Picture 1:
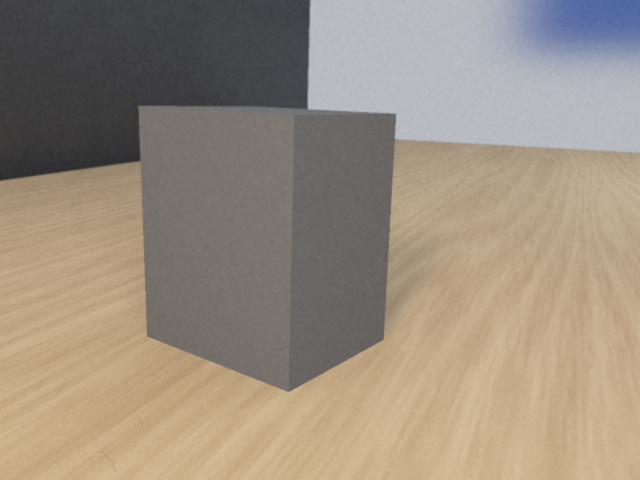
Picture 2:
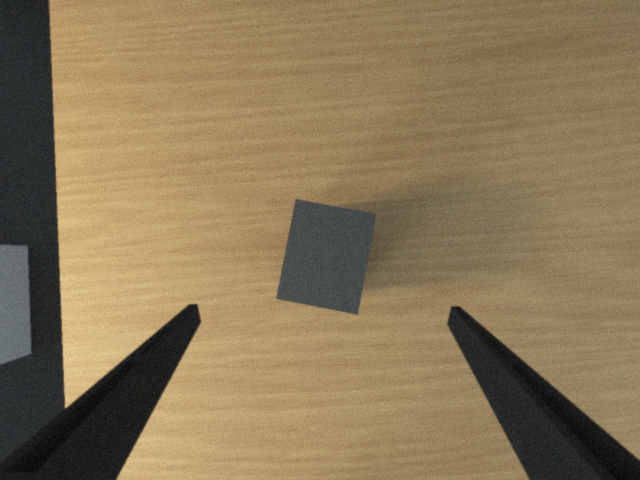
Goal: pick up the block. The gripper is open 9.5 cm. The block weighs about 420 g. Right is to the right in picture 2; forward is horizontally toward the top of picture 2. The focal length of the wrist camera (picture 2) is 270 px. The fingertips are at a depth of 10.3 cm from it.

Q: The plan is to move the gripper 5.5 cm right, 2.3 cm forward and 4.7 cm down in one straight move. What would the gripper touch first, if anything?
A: Nothing

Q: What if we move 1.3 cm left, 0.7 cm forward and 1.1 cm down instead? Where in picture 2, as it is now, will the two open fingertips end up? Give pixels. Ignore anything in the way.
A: [181, 289] and [405, 290]
